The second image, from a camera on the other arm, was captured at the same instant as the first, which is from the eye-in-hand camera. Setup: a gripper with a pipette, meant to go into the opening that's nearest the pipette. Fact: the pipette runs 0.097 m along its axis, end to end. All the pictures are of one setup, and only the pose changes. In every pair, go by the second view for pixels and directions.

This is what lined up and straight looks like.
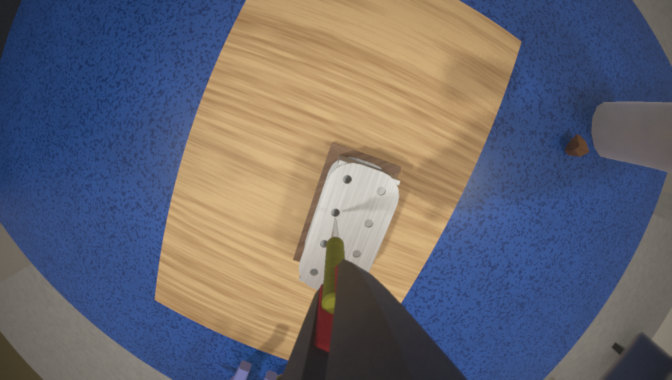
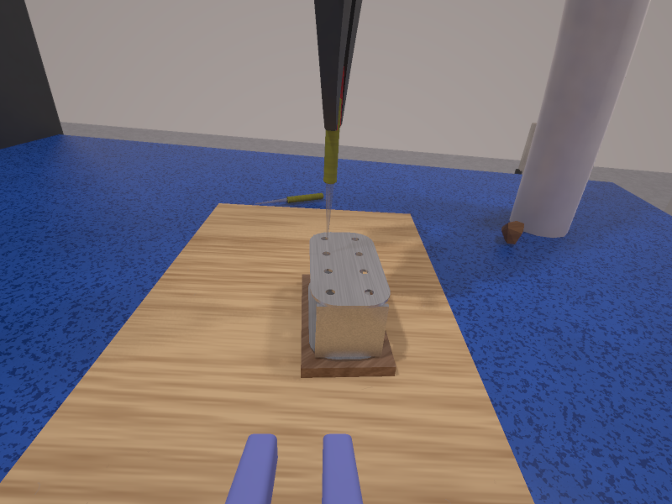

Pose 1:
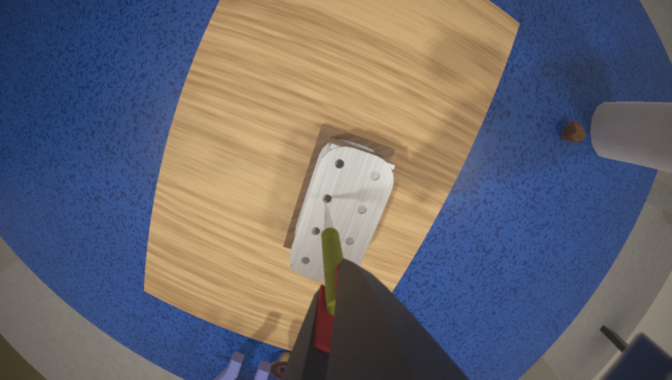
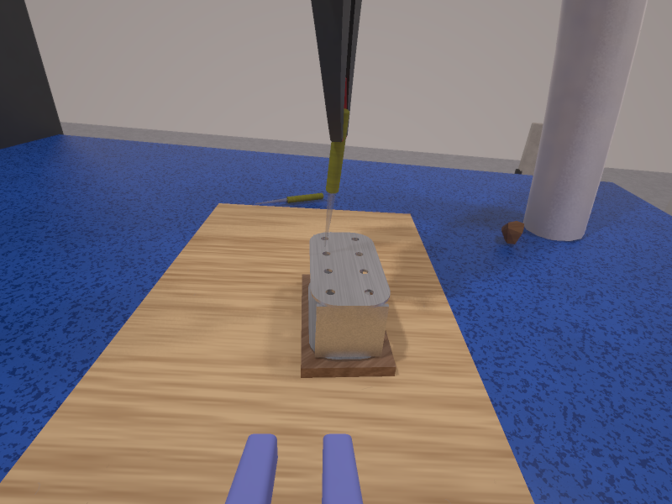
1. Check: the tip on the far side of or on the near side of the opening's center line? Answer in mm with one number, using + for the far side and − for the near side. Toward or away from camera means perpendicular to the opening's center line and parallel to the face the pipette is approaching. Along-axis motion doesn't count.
0
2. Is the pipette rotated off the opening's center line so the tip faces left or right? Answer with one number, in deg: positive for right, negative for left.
-3.9
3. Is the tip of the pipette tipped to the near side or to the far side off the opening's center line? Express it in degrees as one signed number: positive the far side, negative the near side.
2.9
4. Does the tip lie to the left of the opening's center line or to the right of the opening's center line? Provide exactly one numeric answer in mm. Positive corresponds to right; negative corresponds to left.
-1
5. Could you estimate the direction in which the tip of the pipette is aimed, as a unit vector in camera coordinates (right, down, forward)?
[-0.12, 0.84, 0.52]

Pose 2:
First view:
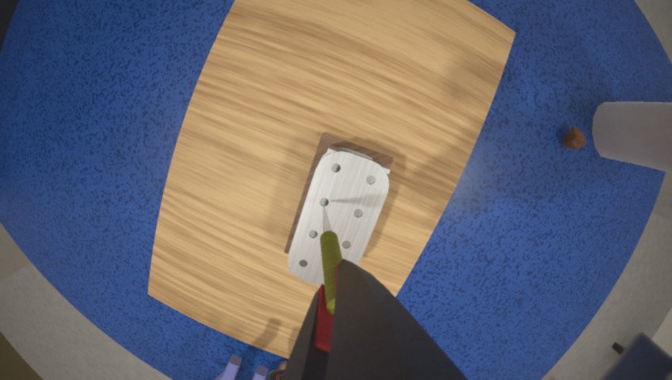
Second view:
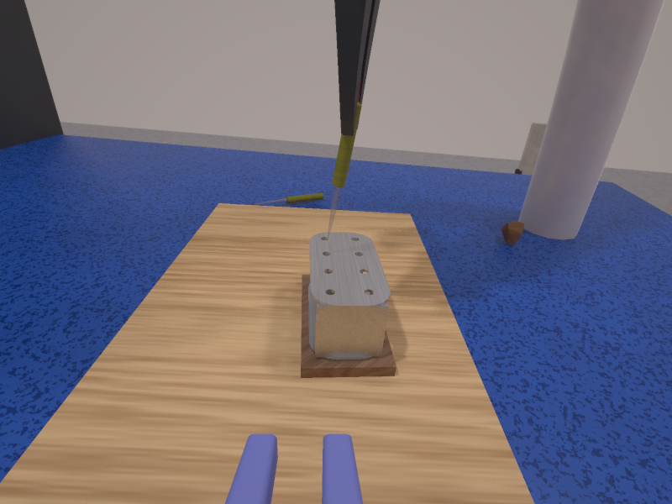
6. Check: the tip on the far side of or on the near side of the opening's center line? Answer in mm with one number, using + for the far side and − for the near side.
0
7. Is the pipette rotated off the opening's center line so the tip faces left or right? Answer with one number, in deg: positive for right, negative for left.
-7.3
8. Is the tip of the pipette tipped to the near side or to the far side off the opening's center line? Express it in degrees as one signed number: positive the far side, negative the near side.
3.0
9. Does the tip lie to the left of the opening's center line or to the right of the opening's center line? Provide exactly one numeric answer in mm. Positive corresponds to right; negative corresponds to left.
0
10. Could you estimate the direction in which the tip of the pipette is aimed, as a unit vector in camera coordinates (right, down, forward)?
[-0.18, 0.83, 0.52]

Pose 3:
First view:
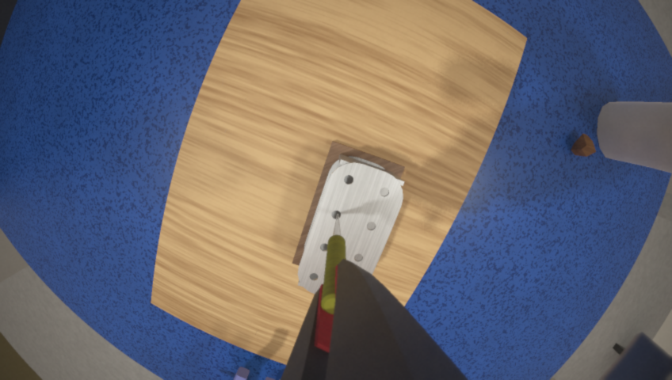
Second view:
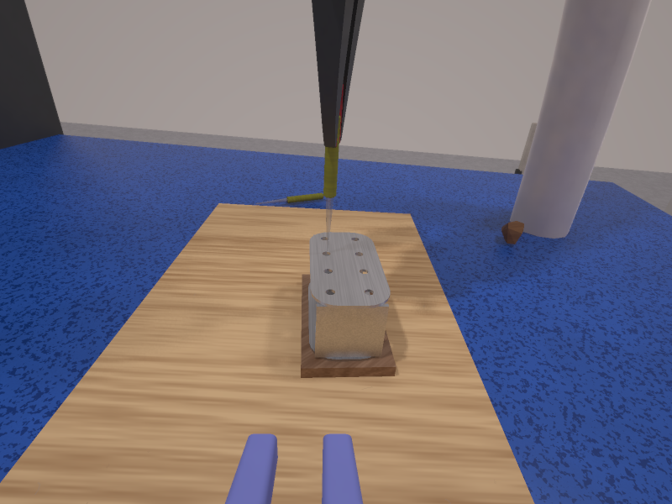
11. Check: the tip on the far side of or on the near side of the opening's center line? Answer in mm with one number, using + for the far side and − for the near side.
1
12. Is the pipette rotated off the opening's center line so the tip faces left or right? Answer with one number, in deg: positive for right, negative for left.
0.3
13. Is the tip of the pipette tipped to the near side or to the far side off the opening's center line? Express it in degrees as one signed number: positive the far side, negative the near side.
1.9
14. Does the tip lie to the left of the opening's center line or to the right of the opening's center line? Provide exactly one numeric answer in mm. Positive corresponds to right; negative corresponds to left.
1
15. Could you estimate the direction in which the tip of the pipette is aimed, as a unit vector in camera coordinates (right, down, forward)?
[-0.05, 0.86, 0.51]

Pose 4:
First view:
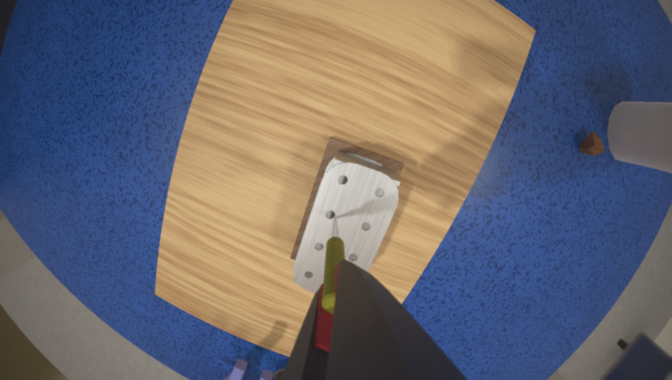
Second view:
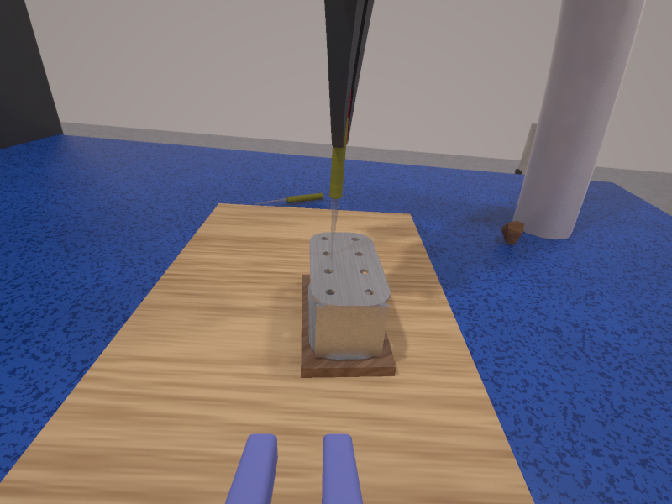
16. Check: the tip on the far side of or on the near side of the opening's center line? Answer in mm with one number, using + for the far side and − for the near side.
-1
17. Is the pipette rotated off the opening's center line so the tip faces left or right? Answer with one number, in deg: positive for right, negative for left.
-0.8
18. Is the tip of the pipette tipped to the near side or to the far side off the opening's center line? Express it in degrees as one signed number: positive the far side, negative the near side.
-3.8
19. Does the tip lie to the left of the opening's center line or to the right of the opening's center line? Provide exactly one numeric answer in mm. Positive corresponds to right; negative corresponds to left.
4
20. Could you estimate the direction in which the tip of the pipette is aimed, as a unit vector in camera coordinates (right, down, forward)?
[-0.07, 0.90, 0.42]
